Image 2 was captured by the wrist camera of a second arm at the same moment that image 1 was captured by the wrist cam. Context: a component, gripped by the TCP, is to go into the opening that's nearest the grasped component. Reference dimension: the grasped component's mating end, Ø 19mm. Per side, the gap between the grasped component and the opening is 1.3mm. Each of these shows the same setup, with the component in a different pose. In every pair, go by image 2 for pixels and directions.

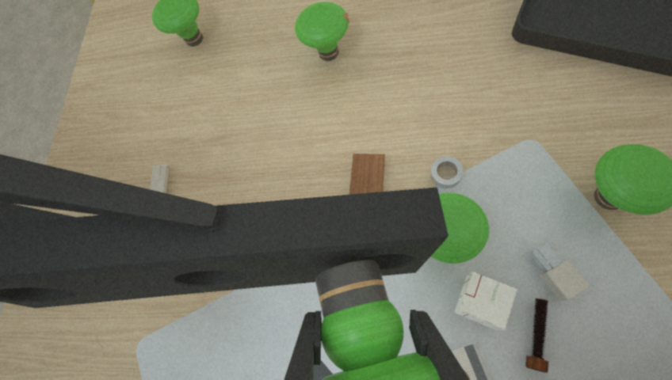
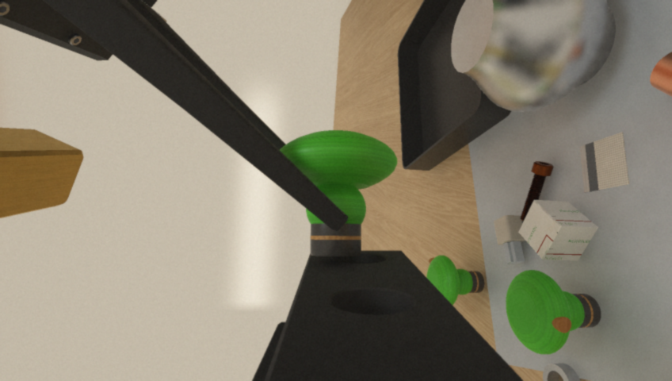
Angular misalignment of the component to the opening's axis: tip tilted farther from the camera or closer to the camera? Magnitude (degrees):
9 deg closer
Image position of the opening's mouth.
(359, 257)
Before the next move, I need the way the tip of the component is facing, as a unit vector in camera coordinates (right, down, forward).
[-0.01, 0.99, -0.12]

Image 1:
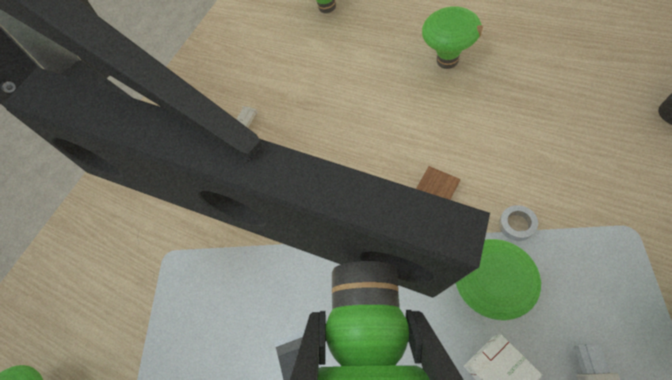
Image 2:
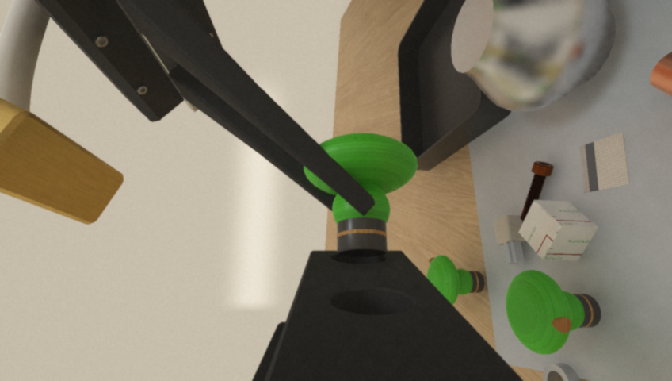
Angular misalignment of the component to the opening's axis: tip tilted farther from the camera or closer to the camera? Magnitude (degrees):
21 deg closer
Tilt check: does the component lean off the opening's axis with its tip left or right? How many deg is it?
1 deg right
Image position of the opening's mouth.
(359, 257)
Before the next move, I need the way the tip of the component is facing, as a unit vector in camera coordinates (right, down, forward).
[0.00, 0.94, -0.33]

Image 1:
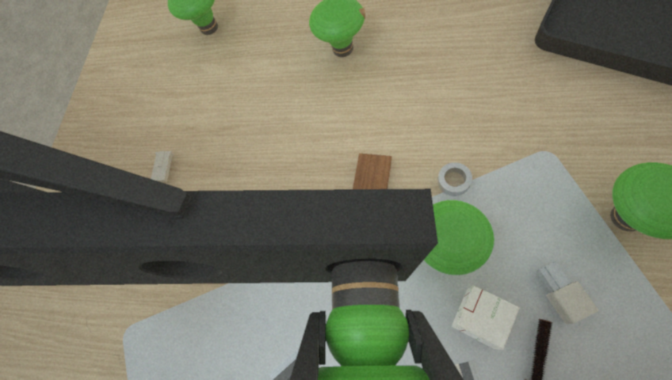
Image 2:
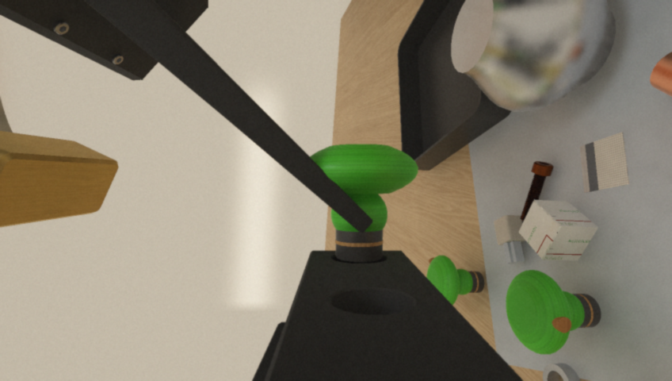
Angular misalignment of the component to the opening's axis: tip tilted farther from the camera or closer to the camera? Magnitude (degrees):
0 deg
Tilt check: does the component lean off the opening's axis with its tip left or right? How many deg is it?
0 deg
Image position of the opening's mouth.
(359, 257)
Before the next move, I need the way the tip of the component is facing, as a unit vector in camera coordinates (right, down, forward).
[0.00, 1.00, 0.03]

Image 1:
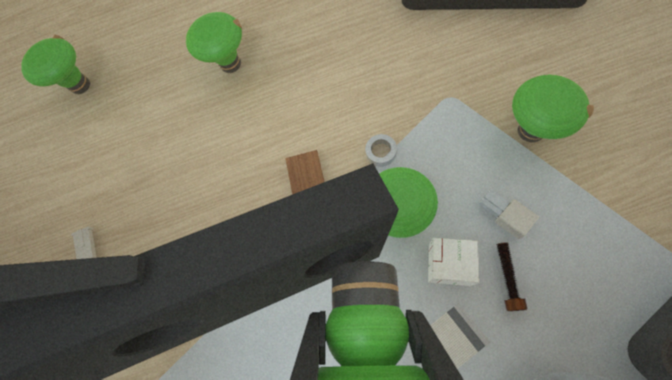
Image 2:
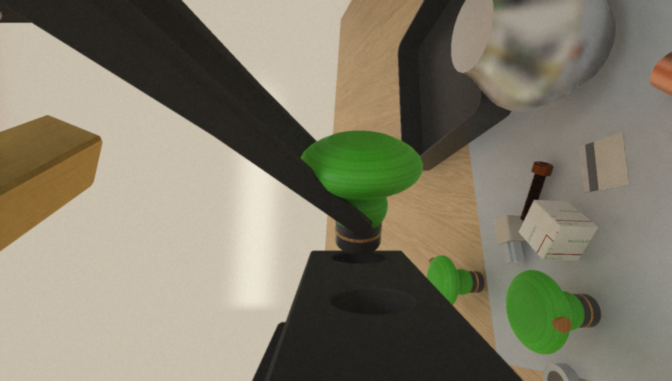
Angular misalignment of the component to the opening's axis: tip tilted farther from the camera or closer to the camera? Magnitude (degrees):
23 deg farther
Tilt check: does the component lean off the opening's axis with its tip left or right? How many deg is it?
2 deg left
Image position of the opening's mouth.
(359, 257)
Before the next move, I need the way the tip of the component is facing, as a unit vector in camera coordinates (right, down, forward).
[-0.01, 0.91, 0.42]

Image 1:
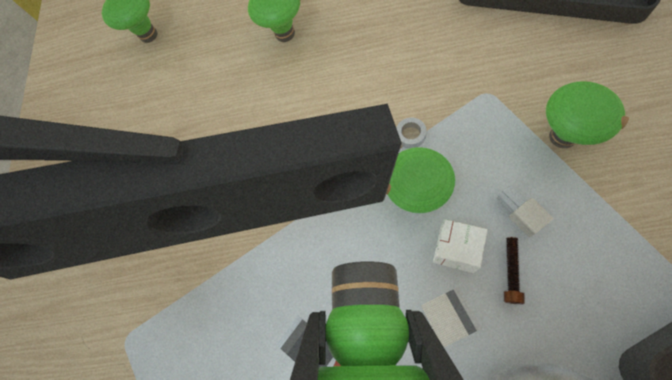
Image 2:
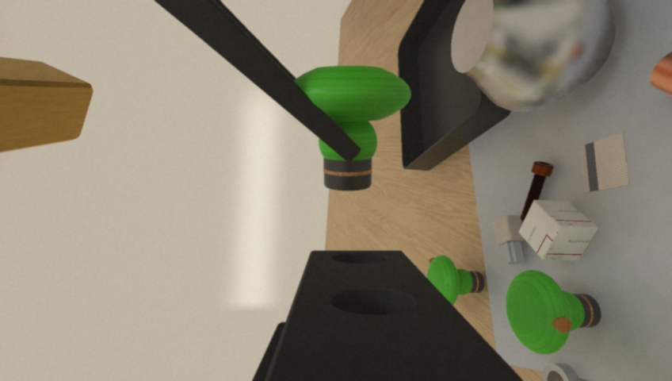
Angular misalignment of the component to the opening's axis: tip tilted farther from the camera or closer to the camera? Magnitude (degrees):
12 deg farther
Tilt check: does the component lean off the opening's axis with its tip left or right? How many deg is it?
1 deg left
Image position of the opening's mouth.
(359, 257)
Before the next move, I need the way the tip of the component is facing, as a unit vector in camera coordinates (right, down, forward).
[0.00, 0.97, 0.23]
